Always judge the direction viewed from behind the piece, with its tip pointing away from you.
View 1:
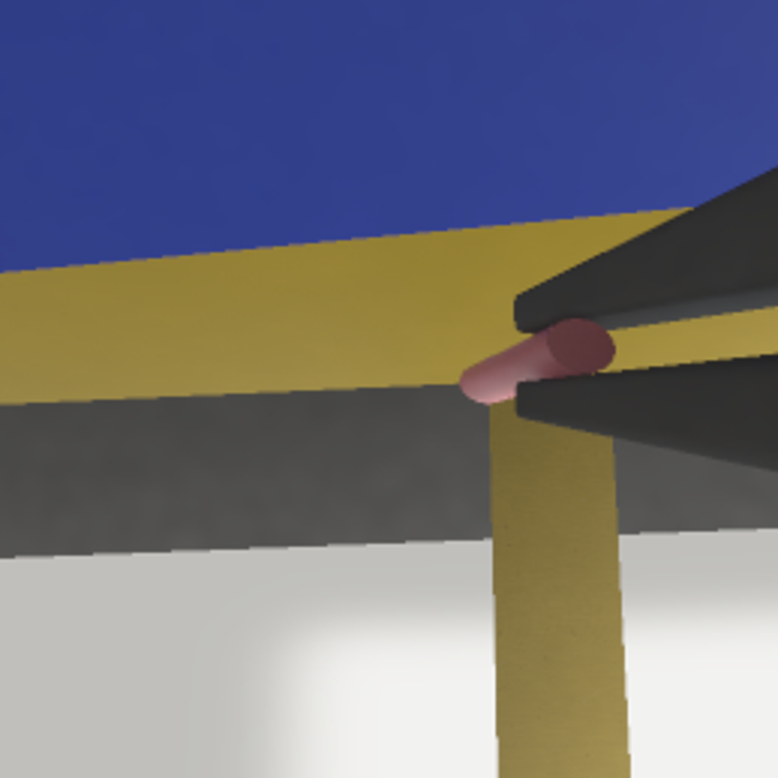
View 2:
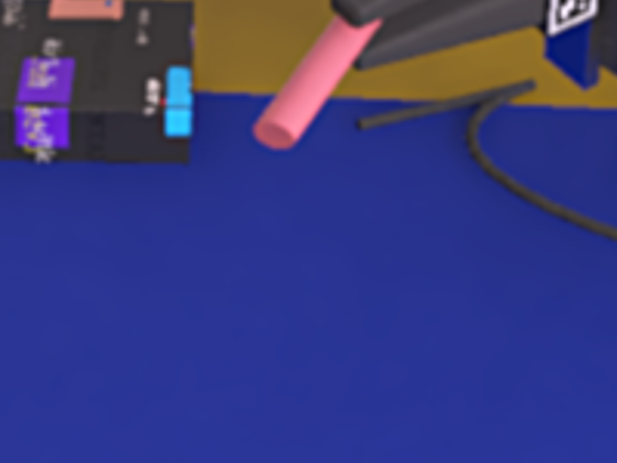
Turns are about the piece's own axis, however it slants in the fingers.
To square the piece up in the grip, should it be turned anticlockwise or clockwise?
anticlockwise
